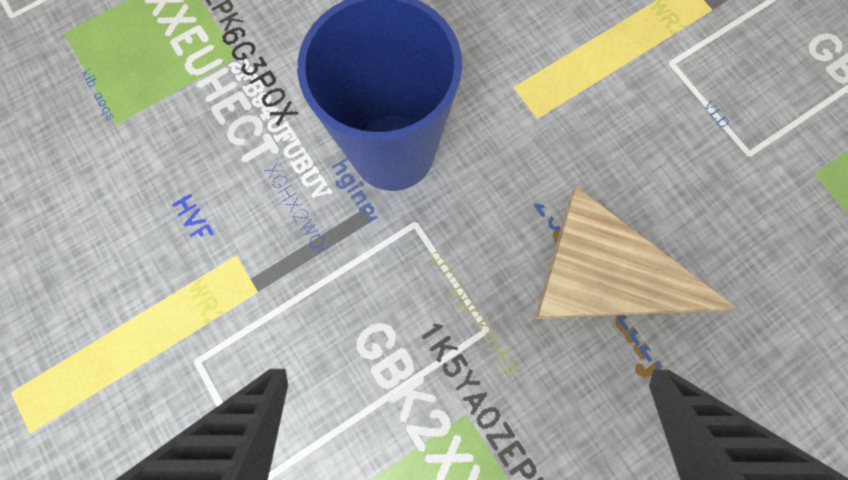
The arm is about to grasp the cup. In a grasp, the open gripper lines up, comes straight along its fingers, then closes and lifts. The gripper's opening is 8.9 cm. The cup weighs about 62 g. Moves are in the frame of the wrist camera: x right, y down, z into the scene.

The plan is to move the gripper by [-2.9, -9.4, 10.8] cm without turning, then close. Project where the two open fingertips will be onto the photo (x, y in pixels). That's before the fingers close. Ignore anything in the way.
[283, 103] and [484, 103]

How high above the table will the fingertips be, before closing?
8.7 cm

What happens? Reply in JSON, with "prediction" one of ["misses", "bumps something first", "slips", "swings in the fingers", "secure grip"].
{"prediction": "secure grip"}

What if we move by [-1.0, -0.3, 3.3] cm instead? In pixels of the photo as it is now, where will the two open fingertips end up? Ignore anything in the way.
[282, 340] and [573, 341]

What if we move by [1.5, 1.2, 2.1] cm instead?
[358, 400] and [672, 401]

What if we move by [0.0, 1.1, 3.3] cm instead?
[314, 384] and [606, 385]

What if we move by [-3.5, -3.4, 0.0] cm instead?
[146, 237] and [509, 237]

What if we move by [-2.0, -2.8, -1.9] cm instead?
[170, 266] and [594, 267]
